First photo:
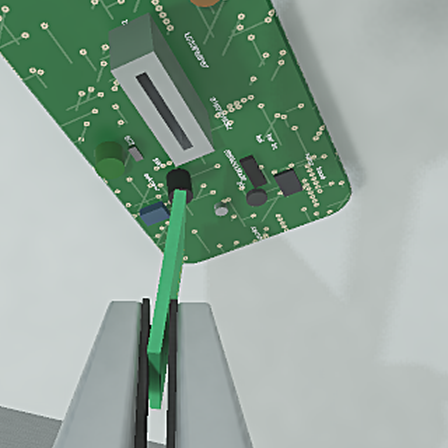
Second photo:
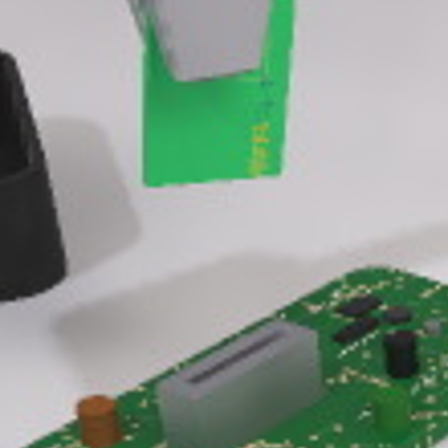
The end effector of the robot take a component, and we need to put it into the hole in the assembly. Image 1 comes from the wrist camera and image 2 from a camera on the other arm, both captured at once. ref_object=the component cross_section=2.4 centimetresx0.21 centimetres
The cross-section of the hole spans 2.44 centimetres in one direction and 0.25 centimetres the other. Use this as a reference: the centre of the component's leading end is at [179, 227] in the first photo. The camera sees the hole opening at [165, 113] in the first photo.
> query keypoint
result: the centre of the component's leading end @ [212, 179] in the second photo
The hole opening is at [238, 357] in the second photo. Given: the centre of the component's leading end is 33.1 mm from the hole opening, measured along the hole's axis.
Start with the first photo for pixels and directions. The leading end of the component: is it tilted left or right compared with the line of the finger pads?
Right
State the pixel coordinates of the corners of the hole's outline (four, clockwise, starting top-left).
[134, 76], [145, 71], [193, 146], [183, 150]
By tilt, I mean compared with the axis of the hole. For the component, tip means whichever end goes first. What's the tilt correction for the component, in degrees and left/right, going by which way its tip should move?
13° left
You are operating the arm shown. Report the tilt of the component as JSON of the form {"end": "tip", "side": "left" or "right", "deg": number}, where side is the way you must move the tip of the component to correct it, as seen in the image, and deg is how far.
{"end": "tip", "side": "left", "deg": 13}
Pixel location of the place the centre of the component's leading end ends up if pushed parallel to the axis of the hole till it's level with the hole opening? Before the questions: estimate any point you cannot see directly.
[165, 113]
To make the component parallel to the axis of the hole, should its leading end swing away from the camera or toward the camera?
Away
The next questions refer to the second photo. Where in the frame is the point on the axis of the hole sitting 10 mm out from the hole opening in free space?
[230, 305]
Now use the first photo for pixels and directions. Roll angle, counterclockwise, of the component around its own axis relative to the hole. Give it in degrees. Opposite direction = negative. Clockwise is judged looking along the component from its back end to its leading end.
-26
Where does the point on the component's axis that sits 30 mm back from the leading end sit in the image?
[156, 372]
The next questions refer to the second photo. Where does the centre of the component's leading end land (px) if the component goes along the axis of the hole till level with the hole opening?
[238, 357]
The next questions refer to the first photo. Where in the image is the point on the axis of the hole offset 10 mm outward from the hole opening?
[169, 144]
